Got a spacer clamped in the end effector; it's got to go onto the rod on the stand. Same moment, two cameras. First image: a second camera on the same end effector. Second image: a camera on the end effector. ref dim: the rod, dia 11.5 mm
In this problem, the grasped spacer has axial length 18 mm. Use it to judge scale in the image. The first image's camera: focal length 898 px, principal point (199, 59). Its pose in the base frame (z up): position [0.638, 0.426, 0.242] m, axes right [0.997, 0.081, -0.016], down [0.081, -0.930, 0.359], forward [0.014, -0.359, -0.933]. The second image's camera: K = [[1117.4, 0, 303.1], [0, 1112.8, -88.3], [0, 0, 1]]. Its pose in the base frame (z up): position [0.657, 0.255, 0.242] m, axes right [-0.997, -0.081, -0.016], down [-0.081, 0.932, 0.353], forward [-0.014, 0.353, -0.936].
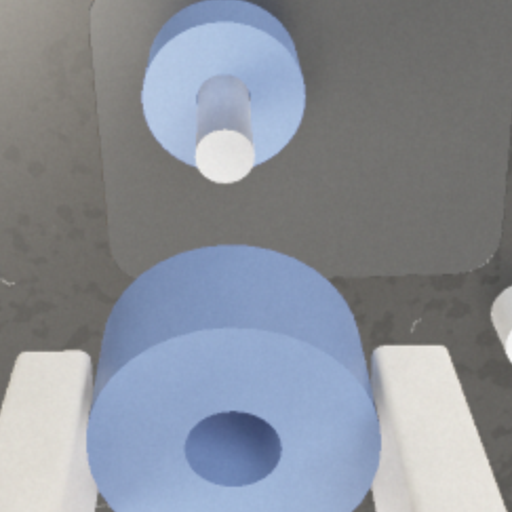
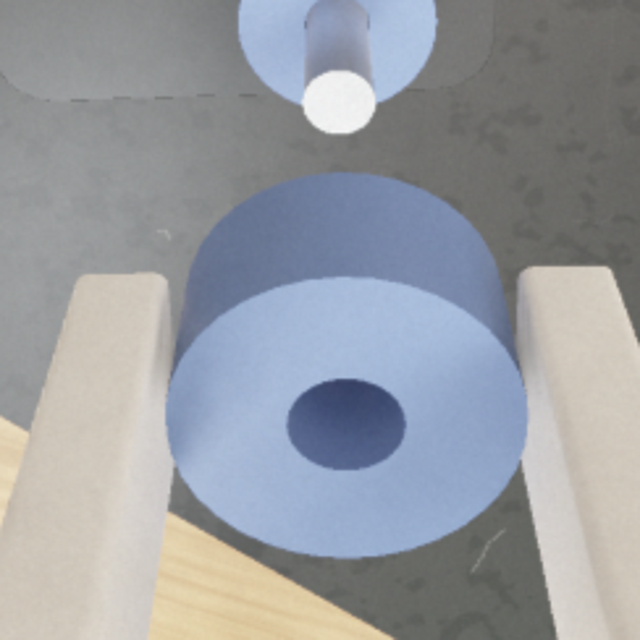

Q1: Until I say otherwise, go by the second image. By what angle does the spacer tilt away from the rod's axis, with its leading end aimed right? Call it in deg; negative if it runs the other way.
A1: 0
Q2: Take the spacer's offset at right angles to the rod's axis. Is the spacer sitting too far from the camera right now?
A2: No
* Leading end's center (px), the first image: (230, 354)
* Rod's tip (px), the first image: (224, 156)
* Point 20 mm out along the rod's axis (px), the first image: (226, 209)
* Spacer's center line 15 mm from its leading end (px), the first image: (232, 434)
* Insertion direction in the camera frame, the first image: [0.02, -0.36, 0.93]
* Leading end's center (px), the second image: (343, 305)
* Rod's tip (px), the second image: (339, 102)
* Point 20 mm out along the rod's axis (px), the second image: (341, 174)
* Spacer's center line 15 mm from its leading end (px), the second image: (345, 405)
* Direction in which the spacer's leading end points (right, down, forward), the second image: [0.02, -0.35, 0.94]
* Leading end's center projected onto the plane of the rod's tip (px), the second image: (337, 79)
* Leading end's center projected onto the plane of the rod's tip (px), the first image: (226, 175)
